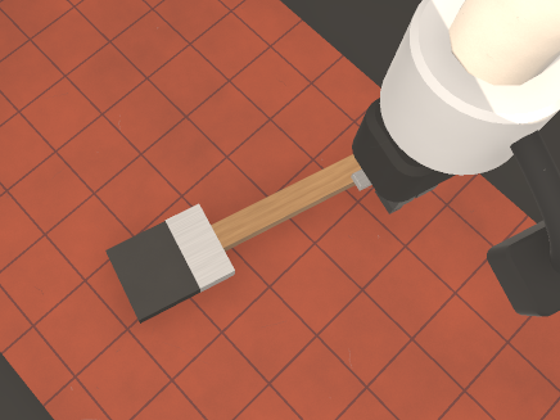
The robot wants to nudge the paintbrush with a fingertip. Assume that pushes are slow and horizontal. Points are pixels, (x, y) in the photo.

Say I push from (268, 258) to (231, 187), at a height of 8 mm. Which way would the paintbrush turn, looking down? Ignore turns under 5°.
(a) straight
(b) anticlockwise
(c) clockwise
b

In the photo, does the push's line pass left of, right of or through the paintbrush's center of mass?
Right of it

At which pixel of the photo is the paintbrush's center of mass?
(222, 236)

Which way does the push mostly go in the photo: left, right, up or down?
up
